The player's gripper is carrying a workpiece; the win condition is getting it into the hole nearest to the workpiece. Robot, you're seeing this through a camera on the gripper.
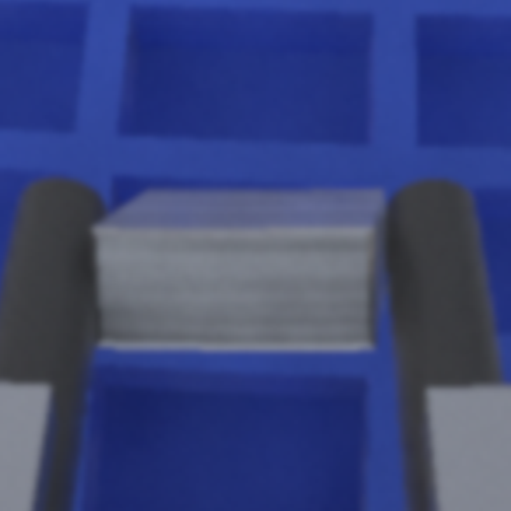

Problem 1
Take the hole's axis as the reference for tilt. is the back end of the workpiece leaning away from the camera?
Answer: no
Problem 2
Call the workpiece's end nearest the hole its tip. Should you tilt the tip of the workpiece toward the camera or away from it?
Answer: toward
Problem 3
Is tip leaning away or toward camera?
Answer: away
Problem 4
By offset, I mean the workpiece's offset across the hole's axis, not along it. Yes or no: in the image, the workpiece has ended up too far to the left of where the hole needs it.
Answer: No
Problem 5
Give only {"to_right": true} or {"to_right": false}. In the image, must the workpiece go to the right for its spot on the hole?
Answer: {"to_right": false}
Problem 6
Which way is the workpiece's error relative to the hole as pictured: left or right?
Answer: Right
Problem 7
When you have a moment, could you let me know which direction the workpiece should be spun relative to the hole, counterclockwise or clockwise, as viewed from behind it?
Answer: Clockwise
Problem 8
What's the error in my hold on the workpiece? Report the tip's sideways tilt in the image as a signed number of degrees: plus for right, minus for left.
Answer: 8°
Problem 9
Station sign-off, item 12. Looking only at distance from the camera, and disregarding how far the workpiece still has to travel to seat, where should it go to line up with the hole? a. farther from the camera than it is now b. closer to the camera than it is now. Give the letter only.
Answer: a
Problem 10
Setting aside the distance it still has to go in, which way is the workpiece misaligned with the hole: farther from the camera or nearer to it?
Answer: Nearer
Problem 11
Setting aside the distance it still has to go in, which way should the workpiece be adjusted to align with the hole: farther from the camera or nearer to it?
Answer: Farther
